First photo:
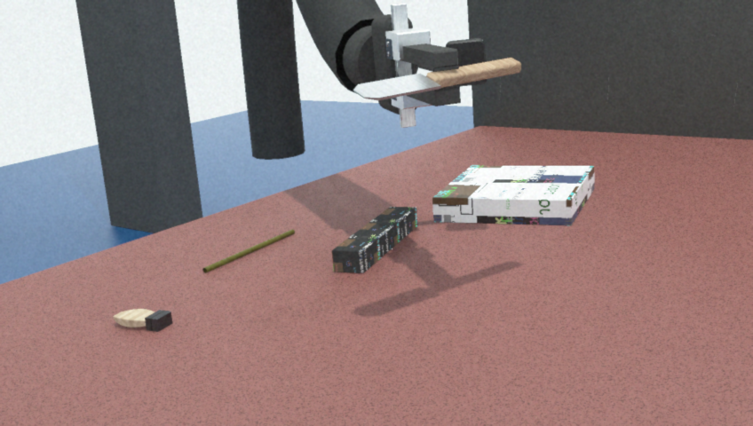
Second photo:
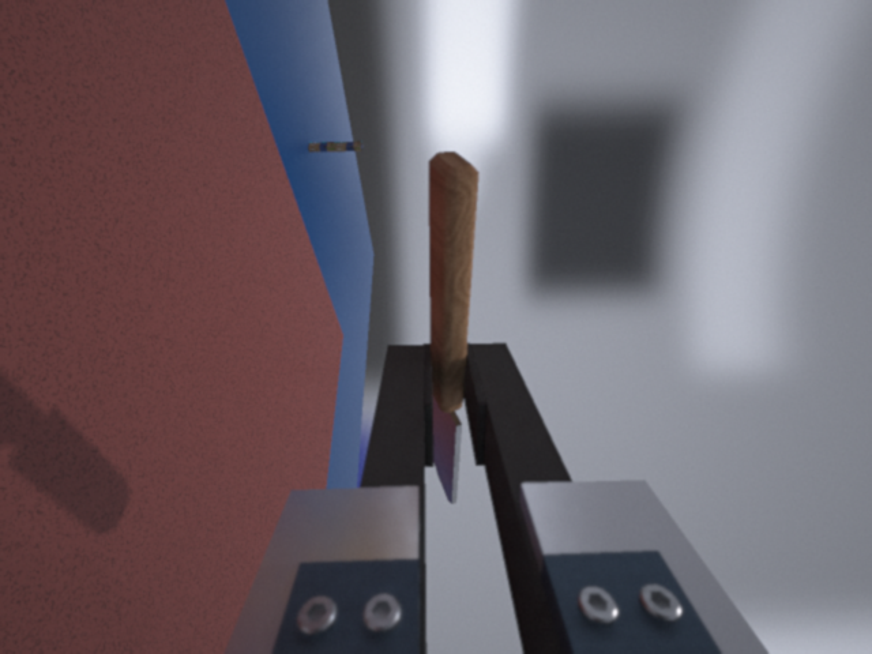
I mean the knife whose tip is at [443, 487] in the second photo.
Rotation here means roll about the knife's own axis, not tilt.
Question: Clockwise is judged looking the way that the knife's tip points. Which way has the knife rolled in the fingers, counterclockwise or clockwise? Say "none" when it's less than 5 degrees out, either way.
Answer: counterclockwise
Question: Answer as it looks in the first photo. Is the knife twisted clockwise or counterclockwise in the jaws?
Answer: clockwise
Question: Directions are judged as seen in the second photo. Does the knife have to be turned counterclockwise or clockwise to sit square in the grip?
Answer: clockwise
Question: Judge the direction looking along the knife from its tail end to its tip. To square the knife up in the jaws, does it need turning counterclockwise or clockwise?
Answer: clockwise
